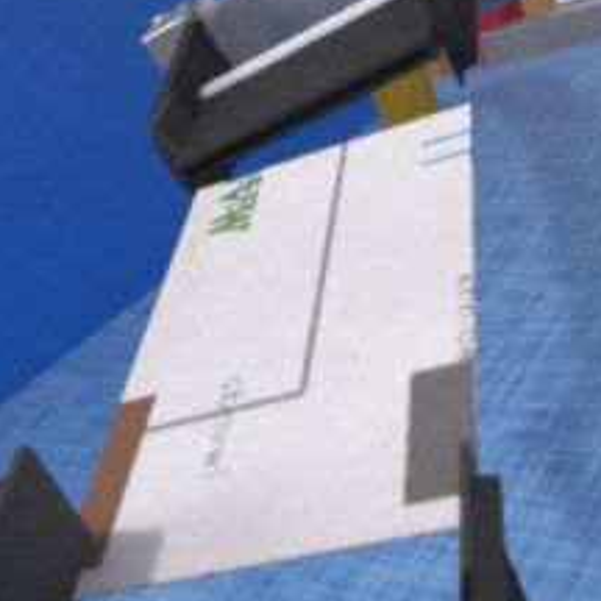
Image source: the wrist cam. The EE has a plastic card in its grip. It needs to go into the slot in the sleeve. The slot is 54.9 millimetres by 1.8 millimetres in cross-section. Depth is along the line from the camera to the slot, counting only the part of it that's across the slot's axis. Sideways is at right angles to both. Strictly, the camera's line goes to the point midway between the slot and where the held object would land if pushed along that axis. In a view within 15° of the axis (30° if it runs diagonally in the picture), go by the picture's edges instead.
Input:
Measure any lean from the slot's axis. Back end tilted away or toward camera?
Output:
away
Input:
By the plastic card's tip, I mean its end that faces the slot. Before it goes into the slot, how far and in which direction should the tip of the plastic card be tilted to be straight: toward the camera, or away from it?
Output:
7° away from the camera
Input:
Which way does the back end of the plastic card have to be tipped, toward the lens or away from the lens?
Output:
Toward the lens
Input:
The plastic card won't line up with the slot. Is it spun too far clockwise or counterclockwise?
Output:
It's spun 6° too far clockwise.
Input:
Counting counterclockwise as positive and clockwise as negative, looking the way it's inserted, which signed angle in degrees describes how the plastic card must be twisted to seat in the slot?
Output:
6°
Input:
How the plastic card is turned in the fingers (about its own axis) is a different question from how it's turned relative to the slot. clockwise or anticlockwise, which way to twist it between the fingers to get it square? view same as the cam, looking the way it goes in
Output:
clockwise
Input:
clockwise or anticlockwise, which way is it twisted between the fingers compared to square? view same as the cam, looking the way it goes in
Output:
anticlockwise
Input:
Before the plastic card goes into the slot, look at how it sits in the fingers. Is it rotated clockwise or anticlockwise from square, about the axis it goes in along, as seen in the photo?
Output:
It's rotated anticlockwise from square.
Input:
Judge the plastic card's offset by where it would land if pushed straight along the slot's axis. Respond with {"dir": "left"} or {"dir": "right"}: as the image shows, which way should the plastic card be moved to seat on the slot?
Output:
{"dir": "left"}
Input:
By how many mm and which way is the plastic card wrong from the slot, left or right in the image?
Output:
6.3 mm right
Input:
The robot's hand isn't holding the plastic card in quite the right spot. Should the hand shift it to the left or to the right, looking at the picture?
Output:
It should shift it to the left.
